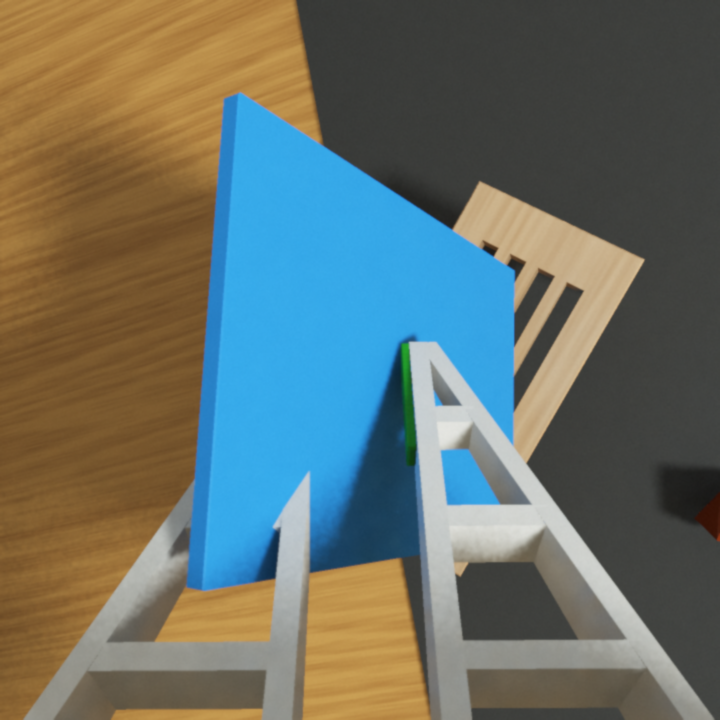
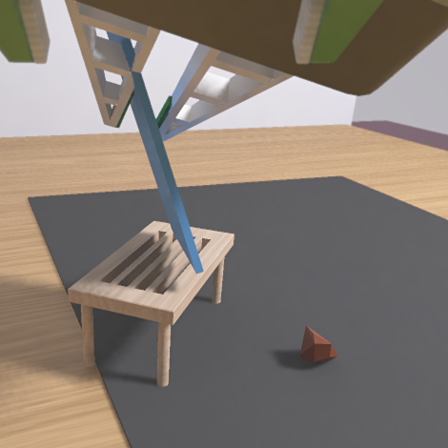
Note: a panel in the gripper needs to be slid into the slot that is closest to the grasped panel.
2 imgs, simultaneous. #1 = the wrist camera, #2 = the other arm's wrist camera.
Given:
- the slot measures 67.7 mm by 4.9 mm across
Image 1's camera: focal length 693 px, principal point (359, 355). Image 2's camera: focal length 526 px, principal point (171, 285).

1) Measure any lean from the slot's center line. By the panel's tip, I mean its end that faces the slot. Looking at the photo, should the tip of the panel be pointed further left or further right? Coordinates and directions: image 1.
It should be pointed further left.
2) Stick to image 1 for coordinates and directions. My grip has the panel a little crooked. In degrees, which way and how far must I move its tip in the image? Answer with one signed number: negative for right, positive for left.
19.0°
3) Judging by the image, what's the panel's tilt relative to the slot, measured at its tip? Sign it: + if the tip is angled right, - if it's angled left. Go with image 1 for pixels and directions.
19.0°
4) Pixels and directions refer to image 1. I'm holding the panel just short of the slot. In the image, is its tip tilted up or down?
Down
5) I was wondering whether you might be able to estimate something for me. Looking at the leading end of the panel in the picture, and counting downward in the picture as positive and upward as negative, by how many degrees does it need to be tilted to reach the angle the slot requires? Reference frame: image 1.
-5.2°
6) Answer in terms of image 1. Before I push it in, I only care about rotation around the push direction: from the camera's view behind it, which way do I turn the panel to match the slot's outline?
Clockwise
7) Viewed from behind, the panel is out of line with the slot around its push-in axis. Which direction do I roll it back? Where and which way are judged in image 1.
Clockwise
